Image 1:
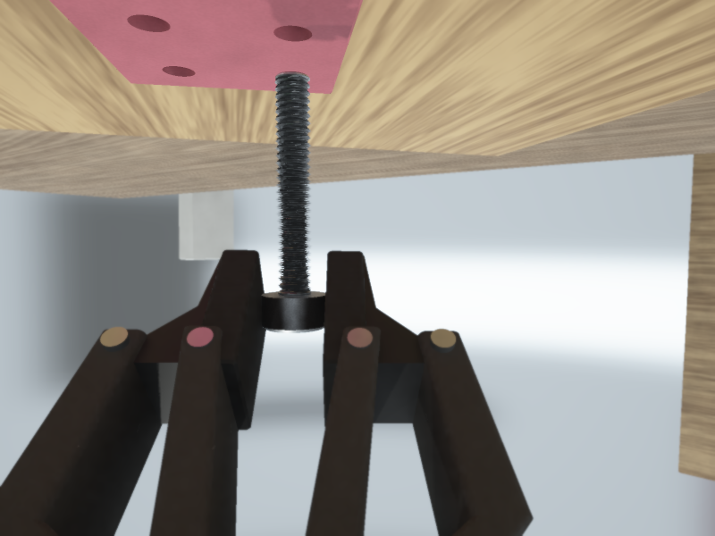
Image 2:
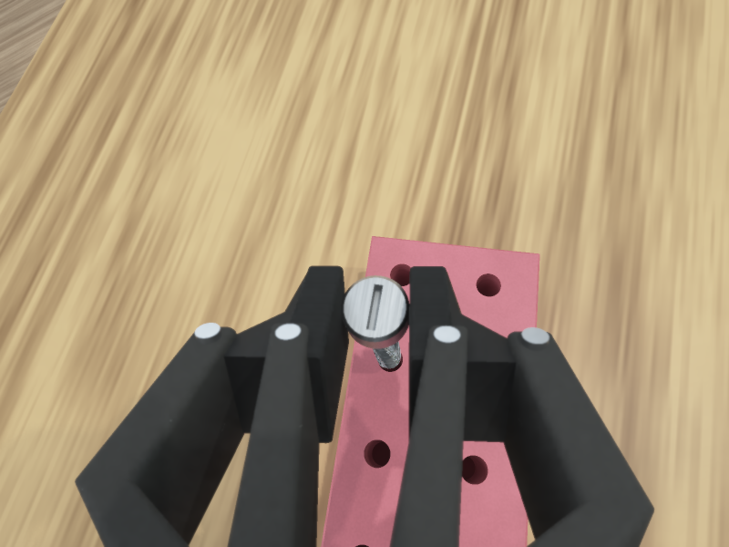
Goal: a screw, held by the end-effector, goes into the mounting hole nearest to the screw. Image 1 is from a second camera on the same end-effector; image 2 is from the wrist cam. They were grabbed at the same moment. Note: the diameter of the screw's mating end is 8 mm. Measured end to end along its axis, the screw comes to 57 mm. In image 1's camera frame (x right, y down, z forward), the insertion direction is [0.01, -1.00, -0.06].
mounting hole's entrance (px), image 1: [292, 33]
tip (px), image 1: [292, 76]
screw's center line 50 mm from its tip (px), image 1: [294, 297]
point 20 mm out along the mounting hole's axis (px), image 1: [292, 123]
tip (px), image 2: [389, 356]
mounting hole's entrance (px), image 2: [390, 359]
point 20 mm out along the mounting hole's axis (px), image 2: [387, 347]
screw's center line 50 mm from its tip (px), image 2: [377, 315]
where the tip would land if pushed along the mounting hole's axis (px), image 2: [390, 362]
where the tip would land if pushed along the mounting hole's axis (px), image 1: [292, 32]
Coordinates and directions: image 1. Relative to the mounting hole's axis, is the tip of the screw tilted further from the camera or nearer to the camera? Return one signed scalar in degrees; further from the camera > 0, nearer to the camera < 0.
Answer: 0
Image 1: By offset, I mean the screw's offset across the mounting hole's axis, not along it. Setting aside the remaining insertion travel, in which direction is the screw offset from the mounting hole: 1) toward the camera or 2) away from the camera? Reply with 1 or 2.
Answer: 1
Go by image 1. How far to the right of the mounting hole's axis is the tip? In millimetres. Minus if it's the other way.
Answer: -0.1
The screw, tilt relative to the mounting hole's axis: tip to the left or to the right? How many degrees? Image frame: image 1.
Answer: left, 1 degree
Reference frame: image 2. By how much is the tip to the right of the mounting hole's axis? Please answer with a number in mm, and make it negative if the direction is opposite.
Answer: 0.0
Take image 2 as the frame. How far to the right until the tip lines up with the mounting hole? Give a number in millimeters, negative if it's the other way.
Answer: 0.0
